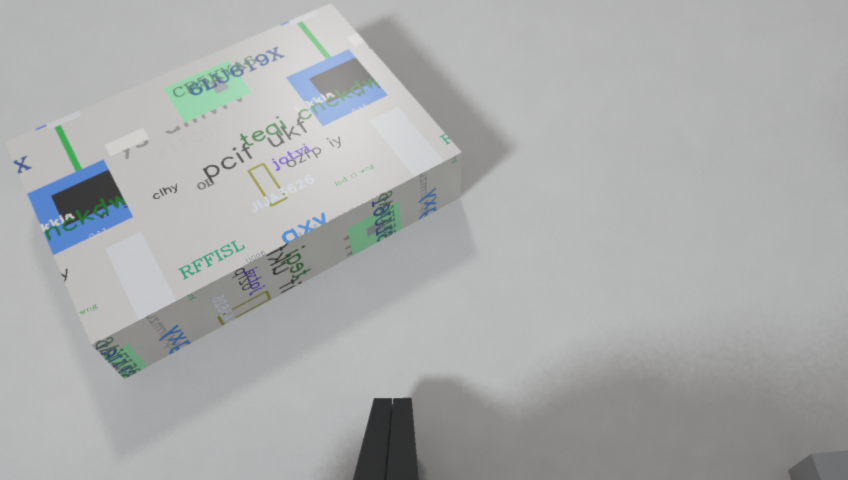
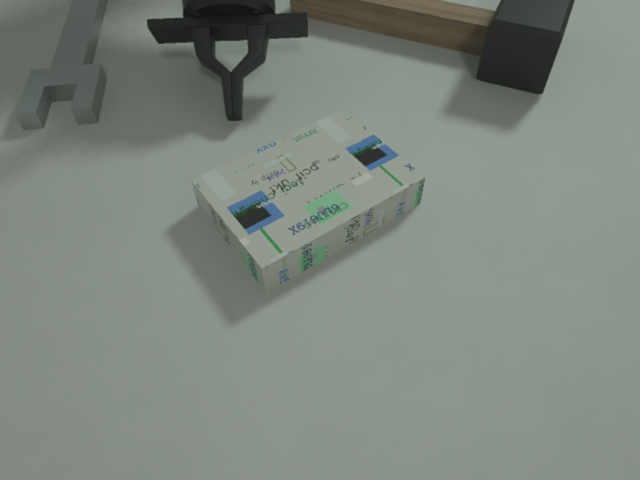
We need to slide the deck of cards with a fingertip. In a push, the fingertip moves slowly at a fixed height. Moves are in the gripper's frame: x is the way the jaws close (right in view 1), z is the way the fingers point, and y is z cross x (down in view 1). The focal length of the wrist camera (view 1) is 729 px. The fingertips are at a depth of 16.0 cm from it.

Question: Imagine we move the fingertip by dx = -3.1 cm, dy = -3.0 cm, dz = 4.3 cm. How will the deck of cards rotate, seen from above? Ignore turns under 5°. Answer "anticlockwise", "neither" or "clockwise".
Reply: neither

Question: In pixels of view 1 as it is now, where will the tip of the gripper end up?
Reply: (276, 225)
